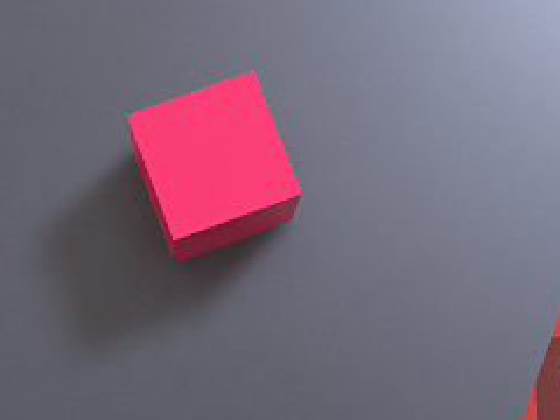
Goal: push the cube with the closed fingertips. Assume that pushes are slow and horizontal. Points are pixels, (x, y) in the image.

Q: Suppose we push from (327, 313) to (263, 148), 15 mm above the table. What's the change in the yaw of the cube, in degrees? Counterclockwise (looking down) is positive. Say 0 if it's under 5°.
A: 56
